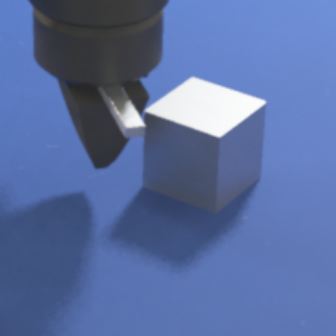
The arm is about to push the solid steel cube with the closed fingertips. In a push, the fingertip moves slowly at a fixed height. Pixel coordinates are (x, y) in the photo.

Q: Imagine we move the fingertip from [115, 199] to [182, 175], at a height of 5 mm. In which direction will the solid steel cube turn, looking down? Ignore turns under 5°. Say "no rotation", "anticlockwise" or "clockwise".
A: clockwise
